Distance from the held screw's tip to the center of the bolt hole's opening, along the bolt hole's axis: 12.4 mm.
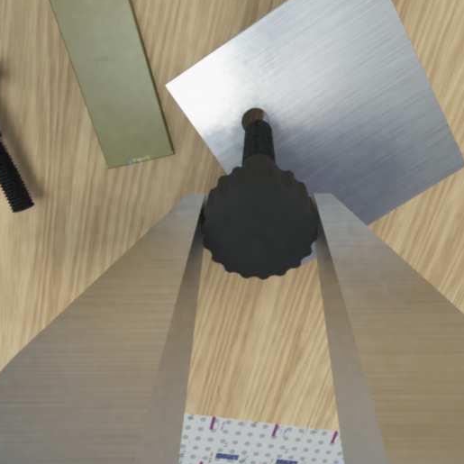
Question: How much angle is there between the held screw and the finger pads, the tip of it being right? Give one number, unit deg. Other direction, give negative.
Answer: 0

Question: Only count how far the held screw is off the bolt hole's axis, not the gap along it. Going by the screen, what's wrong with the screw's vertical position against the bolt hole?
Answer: It's low

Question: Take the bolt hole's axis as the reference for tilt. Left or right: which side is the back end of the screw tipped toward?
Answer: Left

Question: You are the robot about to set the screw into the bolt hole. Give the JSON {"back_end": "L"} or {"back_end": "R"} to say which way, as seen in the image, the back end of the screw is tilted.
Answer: {"back_end": "L"}

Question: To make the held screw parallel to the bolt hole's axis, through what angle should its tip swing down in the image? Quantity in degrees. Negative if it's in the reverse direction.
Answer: 8

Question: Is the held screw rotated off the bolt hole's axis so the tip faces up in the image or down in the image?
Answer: up

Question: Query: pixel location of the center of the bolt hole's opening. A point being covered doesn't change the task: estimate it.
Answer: (255, 121)

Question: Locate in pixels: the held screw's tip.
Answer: (258, 132)

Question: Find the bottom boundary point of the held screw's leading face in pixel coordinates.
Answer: (258, 144)

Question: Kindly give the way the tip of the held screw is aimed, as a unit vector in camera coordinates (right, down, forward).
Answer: [0.00, -0.45, 0.90]

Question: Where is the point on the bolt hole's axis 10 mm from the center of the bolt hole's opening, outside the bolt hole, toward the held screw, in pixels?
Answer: (257, 125)

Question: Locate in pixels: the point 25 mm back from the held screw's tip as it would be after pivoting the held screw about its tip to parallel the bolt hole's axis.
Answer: (265, 146)

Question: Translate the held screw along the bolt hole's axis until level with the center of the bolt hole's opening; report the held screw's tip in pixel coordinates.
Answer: (256, 126)

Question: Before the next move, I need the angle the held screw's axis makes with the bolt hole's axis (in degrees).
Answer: 9
